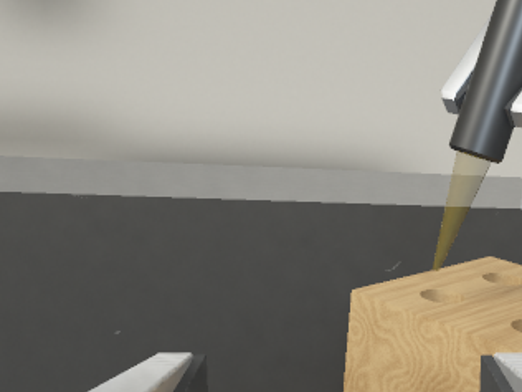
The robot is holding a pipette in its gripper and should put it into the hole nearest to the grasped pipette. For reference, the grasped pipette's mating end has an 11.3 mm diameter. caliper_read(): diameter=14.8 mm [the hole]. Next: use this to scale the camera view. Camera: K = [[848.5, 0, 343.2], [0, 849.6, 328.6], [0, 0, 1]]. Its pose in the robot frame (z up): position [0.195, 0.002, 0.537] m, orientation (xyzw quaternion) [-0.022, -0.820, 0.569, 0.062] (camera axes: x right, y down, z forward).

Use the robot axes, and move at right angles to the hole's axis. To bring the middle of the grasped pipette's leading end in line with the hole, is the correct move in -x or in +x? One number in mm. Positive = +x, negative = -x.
-4.0
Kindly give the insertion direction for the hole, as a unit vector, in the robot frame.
[0.00, 0.00, -1.00]
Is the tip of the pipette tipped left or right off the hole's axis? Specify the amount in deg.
12° left
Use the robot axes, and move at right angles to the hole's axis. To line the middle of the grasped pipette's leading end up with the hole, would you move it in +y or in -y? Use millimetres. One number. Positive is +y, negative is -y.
-3.2
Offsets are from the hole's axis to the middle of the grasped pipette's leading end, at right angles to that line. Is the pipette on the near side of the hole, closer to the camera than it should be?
Yes
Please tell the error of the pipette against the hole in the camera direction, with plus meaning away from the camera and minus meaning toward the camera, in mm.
-4.1 mm
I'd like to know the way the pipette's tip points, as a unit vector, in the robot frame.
[0.24, 0.10, -0.97]
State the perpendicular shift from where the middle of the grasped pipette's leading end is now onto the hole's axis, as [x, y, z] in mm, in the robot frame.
[-4.0, -3.2, 0.0]
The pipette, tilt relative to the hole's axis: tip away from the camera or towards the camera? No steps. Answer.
Towards
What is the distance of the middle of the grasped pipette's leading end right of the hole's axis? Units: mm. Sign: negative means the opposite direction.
-3.1
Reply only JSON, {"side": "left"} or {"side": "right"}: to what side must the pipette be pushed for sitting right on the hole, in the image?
{"side": "right"}
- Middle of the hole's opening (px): [442, 296]
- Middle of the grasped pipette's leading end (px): [435, 270]
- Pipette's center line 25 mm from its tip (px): [461, 194]
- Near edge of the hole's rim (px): [441, 303]
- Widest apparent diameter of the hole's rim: 45 px
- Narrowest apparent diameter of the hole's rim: 13 px
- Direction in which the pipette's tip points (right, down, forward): [-0.30, 0.93, 0.21]
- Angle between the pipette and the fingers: 36°
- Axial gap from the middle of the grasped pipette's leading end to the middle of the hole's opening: 9.5 mm
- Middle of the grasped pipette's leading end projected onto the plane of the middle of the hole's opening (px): [432, 298]
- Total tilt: 15°
